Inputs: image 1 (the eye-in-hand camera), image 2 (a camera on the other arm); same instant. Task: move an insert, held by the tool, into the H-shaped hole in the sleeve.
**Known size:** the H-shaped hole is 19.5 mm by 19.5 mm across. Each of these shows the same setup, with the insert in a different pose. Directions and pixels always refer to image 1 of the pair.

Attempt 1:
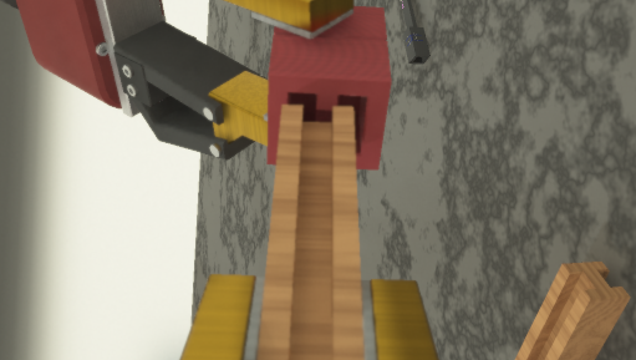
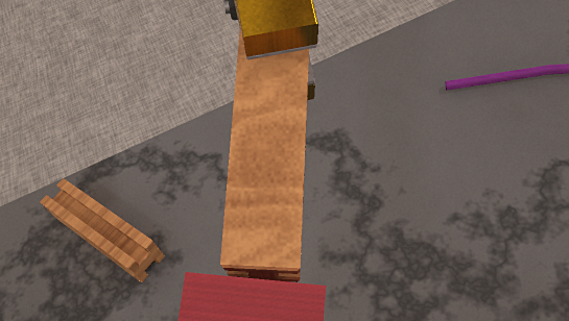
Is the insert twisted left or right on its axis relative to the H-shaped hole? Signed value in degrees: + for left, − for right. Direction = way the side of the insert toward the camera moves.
2
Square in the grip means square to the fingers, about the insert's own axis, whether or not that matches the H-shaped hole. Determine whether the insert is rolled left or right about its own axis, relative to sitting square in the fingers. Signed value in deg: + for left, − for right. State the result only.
0
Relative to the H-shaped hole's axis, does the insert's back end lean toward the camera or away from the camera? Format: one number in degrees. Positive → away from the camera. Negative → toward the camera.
-3
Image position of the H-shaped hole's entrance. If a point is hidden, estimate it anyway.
(326, 125)
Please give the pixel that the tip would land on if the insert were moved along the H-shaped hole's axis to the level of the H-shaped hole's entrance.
(317, 125)
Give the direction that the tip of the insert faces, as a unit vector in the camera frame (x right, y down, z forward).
[0.01, -0.57, 0.82]

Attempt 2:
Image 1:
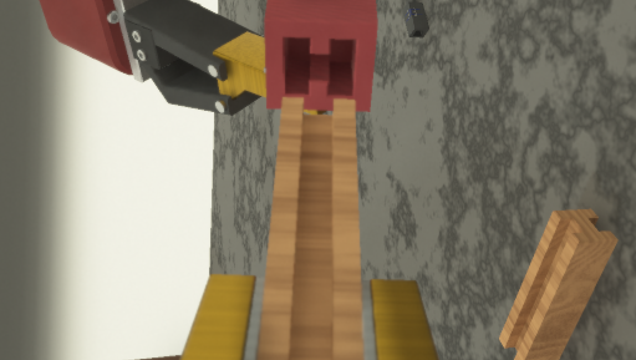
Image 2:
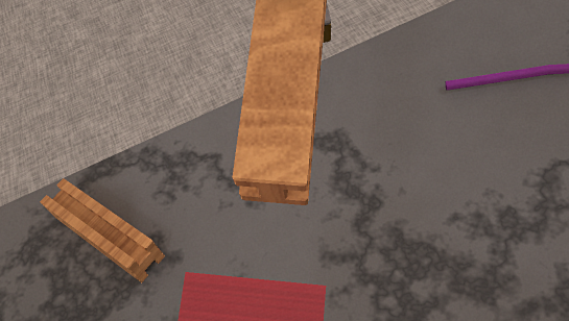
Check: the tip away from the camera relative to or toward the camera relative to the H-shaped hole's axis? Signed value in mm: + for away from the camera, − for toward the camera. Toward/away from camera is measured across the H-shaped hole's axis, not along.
0.0
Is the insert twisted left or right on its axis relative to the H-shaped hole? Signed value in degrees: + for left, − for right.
0
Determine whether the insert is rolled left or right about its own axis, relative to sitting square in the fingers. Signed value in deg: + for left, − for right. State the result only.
0
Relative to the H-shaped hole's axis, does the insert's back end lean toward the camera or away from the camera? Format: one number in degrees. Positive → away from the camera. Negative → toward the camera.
0
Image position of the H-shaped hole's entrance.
(319, 68)
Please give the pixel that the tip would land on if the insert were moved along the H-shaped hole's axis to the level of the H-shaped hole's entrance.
(319, 68)
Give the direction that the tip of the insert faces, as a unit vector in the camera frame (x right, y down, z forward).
[0.02, -0.61, 0.79]
